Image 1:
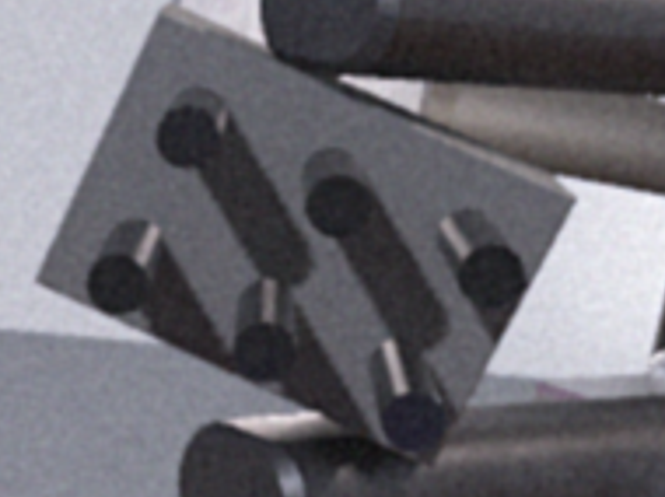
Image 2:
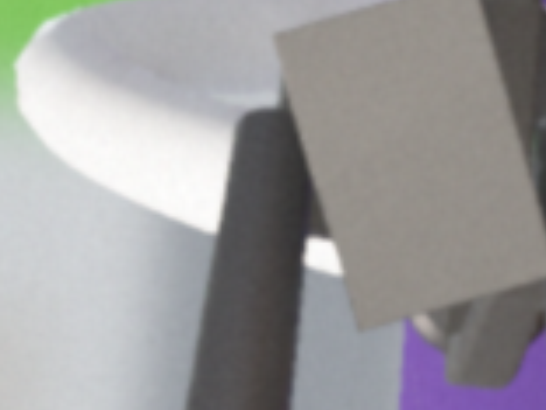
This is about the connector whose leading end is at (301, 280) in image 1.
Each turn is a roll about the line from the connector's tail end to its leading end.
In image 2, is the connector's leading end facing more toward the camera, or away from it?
away
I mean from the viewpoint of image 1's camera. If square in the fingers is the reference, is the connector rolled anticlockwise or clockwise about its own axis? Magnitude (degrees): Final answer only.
16.3° clockwise
